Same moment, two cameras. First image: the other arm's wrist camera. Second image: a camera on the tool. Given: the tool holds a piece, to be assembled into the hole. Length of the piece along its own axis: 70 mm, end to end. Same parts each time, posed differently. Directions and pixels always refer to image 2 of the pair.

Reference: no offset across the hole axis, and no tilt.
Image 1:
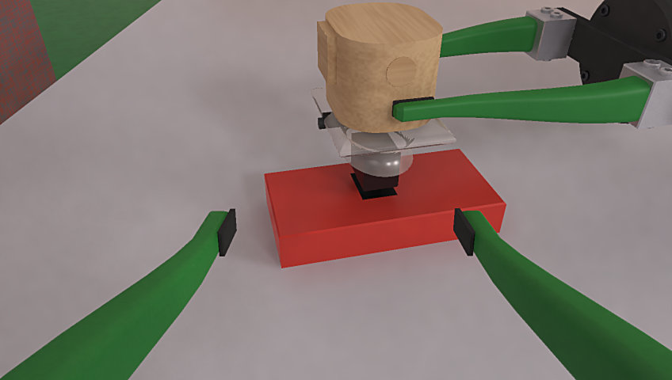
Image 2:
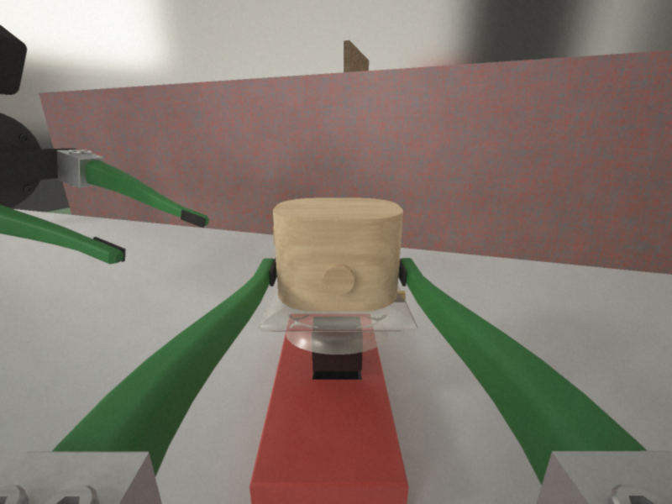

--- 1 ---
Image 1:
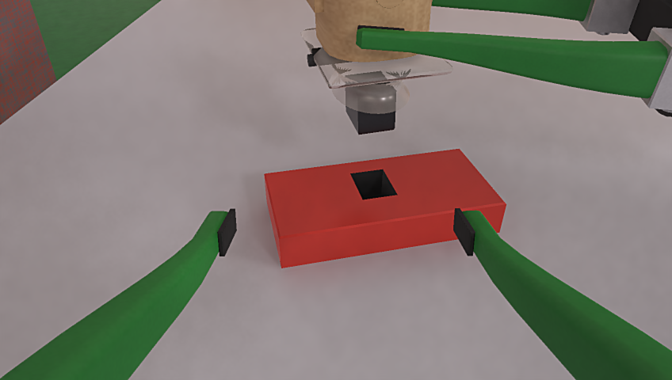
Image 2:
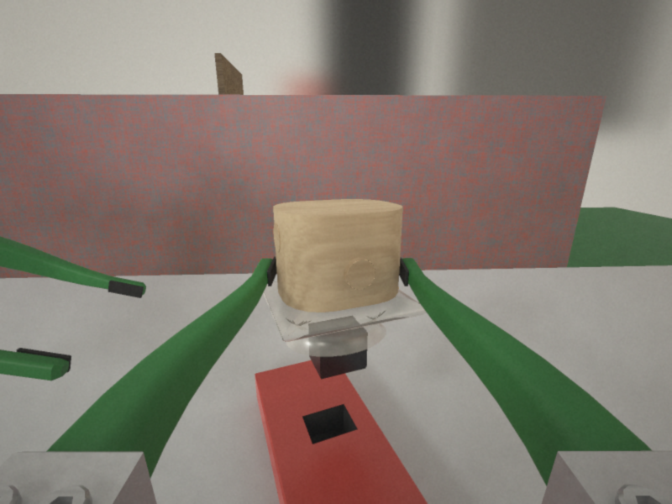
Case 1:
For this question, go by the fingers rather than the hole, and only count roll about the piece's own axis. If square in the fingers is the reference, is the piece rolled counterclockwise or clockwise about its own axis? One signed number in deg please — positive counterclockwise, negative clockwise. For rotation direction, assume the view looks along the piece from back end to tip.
+20
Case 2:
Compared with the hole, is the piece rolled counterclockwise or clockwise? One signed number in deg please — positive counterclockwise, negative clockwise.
-1
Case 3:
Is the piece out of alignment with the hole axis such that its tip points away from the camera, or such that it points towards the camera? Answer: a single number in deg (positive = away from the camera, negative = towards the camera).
-2
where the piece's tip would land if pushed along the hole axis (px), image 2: (337, 417)
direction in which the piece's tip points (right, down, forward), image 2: [0.01, 0.96, 0.27]
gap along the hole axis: 29.7 mm

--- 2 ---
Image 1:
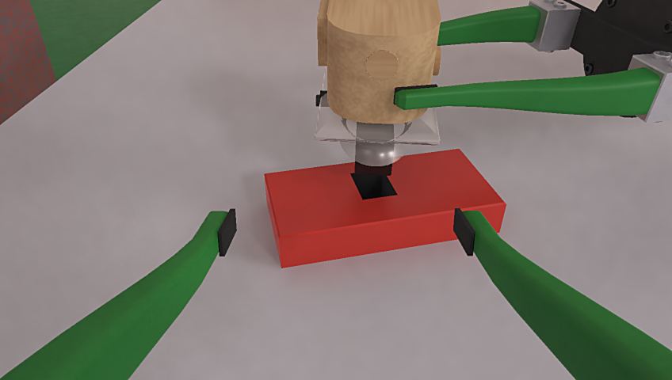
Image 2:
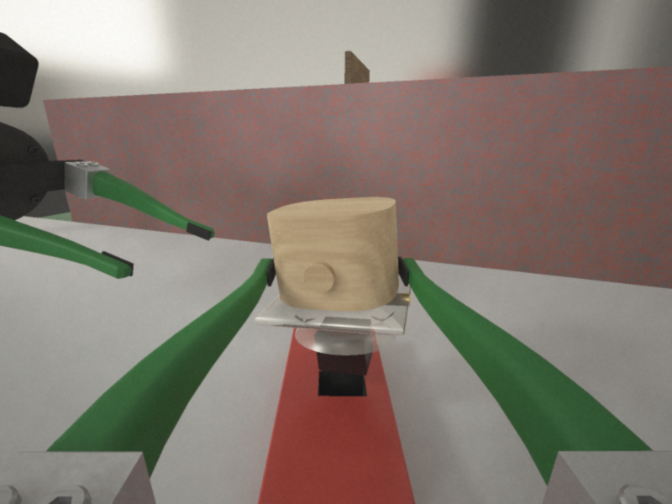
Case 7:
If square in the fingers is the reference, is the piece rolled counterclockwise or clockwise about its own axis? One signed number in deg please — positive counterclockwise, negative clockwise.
-17
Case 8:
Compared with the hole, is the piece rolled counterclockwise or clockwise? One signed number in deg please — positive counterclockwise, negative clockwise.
-17
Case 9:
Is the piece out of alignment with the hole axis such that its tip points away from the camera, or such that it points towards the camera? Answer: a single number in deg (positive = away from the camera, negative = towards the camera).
-1
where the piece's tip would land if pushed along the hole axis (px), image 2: (346, 382)
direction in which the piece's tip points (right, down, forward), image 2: [0.10, 0.95, 0.28]
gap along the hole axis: 11.3 mm

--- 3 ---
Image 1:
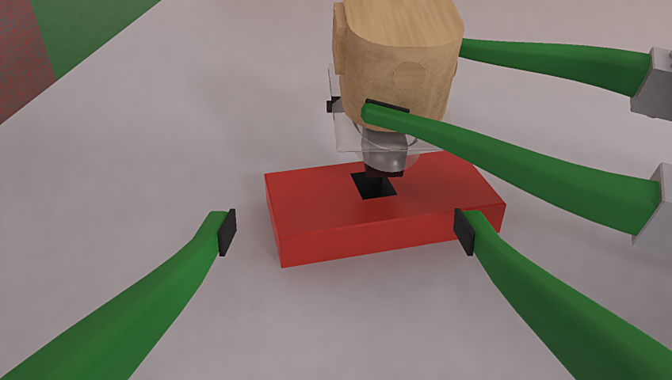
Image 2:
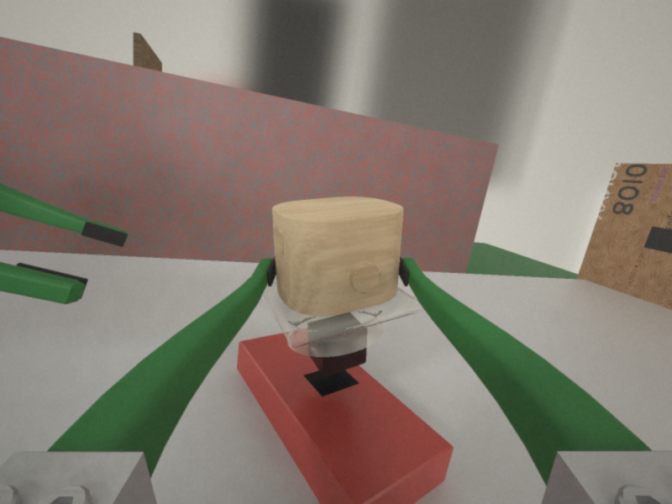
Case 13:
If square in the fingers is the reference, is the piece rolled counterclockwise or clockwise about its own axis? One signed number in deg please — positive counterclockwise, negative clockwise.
+26
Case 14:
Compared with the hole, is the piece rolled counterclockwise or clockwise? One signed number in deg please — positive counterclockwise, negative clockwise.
-9
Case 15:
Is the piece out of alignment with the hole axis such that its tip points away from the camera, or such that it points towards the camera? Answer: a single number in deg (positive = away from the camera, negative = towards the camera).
+7
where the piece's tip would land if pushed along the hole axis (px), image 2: (332, 383)
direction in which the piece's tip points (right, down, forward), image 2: [0.00, 0.95, 0.33]
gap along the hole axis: 12.3 mm

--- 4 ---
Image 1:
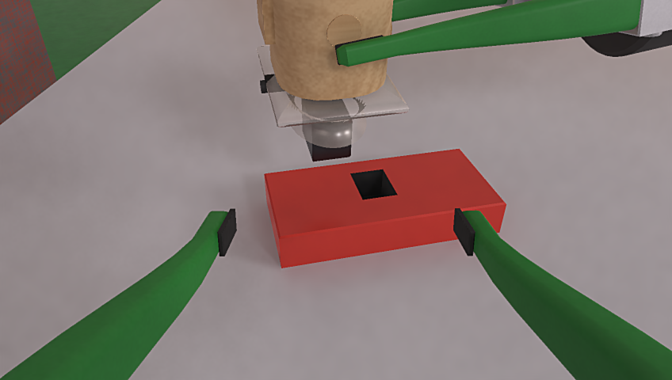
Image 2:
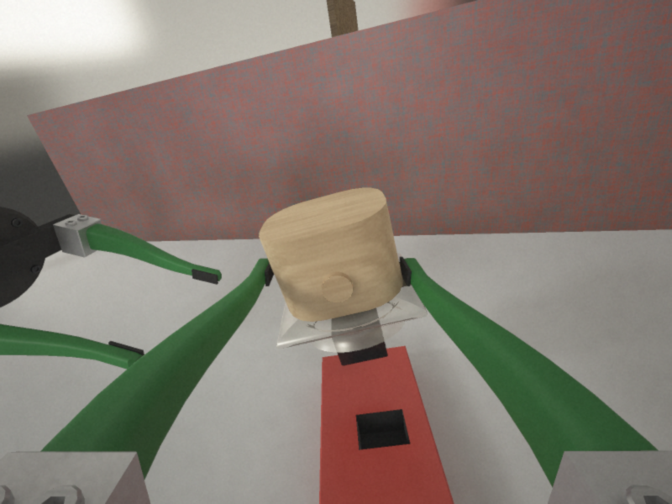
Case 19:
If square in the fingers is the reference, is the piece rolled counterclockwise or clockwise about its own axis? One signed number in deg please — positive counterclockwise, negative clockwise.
+1
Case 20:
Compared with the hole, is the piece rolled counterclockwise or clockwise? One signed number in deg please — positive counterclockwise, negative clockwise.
0
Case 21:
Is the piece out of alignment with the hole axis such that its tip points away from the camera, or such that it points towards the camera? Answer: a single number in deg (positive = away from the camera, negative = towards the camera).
0
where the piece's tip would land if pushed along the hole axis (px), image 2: (369, 386)
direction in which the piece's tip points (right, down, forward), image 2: [0.27, 0.87, 0.42]
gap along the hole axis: 25.0 mm
